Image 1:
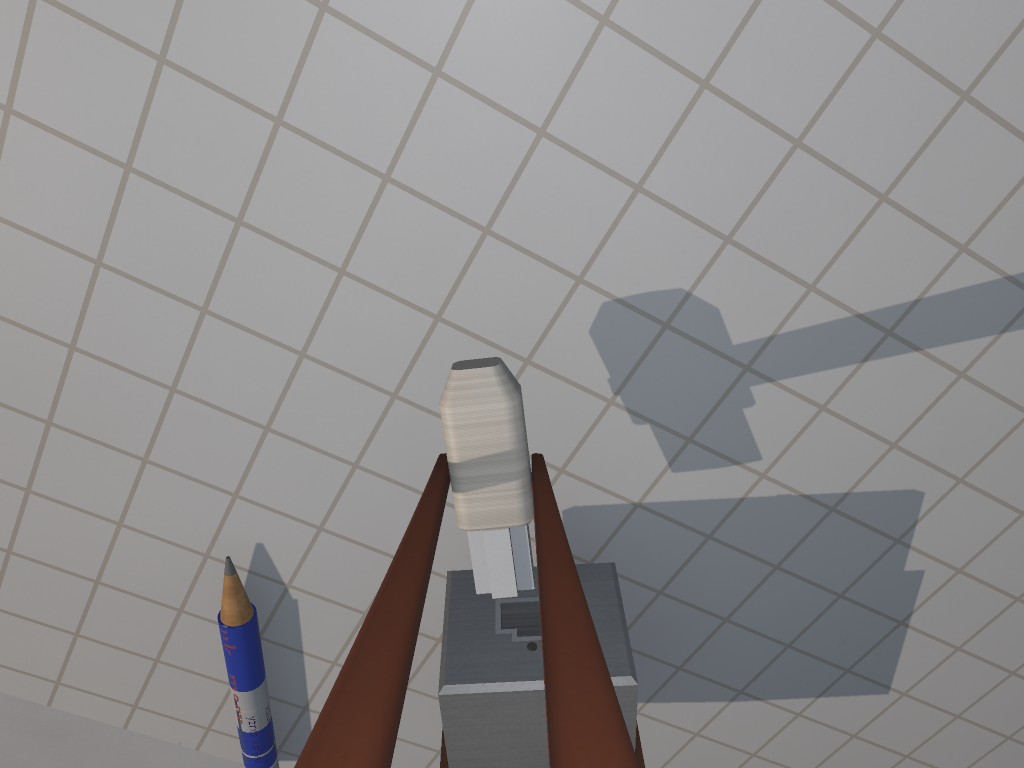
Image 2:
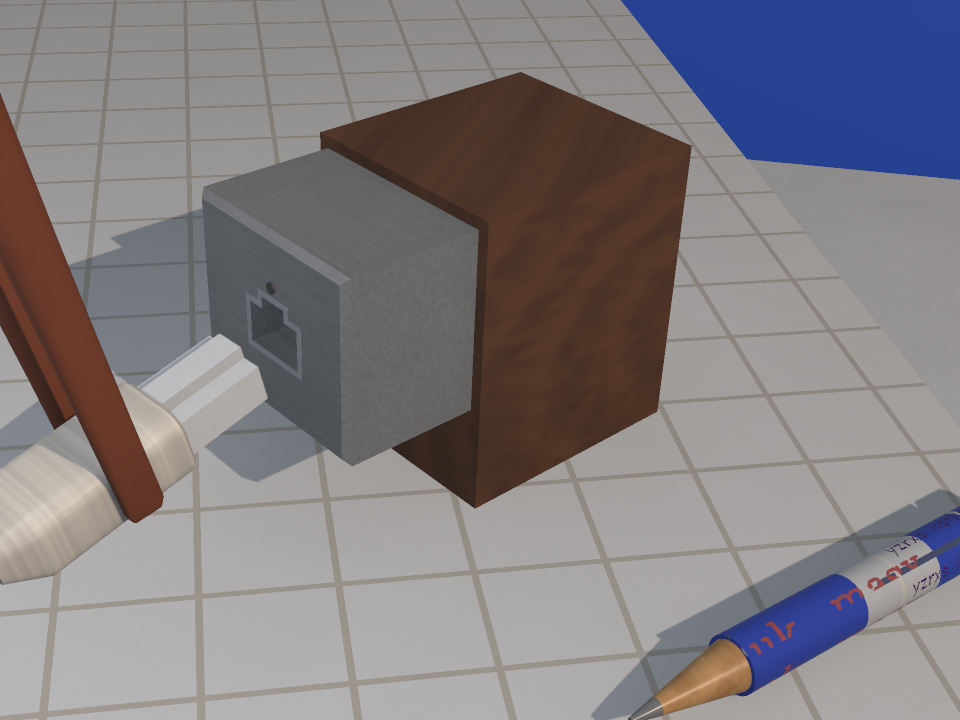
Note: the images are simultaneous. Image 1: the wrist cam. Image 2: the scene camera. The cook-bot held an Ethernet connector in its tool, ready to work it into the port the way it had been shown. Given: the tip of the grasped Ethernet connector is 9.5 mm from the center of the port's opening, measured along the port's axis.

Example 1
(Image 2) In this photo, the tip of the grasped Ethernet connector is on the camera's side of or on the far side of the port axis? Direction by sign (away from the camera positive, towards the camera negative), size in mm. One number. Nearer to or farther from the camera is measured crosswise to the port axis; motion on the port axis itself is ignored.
-4.0
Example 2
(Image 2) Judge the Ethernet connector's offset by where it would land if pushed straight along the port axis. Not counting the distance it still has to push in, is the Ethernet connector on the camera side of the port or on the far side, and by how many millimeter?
On the camera side, 4.0 mm.
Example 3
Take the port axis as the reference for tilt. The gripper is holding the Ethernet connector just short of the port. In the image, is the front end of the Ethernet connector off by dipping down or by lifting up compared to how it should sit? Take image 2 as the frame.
up
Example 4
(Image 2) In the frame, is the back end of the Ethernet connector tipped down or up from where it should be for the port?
down
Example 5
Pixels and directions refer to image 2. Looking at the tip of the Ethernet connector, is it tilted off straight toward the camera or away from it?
Toward
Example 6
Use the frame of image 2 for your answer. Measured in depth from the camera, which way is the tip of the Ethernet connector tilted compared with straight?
Toward the camera
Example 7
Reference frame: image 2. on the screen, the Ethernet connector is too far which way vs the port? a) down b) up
a
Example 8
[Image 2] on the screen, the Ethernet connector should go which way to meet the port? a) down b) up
b
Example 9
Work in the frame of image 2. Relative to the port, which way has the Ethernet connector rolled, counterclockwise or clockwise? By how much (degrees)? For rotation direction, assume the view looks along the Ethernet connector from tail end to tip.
1 deg clockwise
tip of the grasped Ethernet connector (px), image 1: (506, 583)
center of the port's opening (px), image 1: (530, 614)
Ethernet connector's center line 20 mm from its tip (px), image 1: (493, 493)
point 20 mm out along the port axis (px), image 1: (526, 541)
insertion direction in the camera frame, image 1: [0.05, 0.86, 0.51]
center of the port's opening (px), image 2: (273, 336)
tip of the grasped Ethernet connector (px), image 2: (239, 366)
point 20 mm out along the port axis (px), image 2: (163, 379)
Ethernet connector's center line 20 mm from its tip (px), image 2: (133, 443)
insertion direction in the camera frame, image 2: [0.74, -0.33, 0.58]
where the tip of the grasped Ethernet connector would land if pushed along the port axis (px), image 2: (291, 345)
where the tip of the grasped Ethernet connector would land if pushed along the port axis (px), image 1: (508, 617)
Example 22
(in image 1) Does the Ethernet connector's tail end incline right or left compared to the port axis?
left
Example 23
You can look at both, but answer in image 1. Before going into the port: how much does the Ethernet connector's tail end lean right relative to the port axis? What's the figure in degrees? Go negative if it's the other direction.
-3
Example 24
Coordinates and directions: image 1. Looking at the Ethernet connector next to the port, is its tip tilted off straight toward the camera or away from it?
Its tip is tilted off toward the camera.
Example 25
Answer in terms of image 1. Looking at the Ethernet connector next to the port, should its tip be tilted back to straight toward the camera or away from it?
Its tip should be tilted back away from the camera.
